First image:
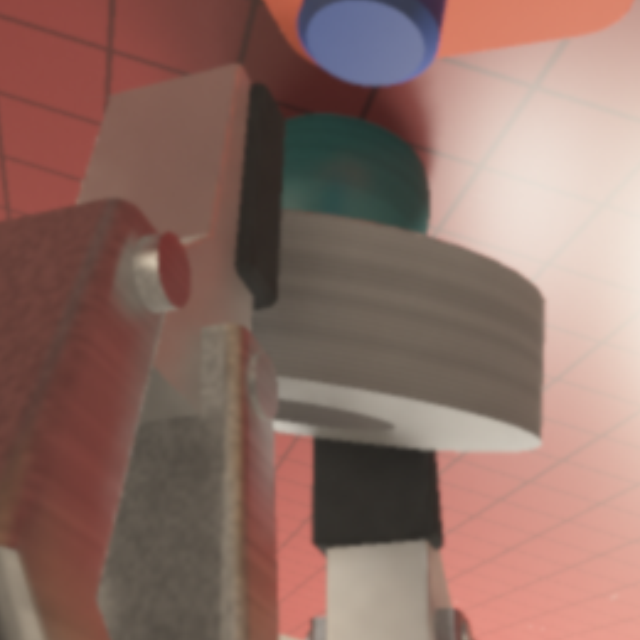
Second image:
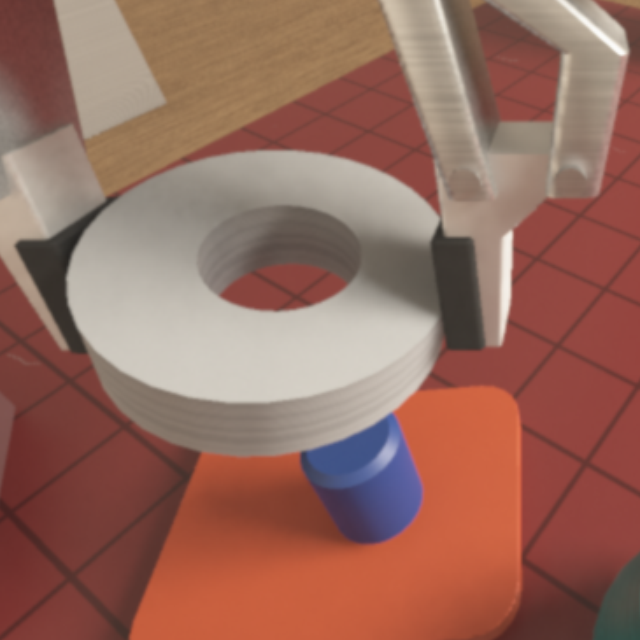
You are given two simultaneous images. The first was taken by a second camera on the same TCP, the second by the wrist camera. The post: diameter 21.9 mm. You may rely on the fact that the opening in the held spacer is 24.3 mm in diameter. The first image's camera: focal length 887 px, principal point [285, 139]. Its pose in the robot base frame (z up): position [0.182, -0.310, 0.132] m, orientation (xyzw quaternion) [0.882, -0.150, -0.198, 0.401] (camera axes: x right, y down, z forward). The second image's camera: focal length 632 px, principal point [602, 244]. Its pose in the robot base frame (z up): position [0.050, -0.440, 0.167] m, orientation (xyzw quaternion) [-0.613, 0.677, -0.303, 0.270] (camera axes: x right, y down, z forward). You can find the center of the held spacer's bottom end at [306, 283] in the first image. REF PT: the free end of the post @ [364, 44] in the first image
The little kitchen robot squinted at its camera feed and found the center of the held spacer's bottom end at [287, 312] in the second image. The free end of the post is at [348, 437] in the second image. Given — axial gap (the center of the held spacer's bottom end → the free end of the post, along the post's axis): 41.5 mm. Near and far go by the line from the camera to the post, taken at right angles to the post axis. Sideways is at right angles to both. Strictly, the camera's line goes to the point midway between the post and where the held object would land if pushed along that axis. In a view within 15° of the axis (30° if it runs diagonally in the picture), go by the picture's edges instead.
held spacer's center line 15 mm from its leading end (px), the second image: [283, 255]
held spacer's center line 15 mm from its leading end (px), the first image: [289, 410]

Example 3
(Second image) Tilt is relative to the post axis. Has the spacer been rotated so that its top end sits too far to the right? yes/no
yes
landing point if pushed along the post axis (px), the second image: [348, 436]
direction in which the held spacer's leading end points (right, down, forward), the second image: [-0.28, 0.70, 0.65]

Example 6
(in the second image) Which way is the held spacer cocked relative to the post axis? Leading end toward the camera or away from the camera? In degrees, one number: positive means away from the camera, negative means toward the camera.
10.1
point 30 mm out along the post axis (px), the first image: [324, 207]
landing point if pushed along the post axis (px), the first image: [366, 43]
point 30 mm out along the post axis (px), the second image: [307, 354]

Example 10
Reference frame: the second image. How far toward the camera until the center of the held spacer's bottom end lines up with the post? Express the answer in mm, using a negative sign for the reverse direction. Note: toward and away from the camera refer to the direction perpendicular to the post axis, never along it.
0.3
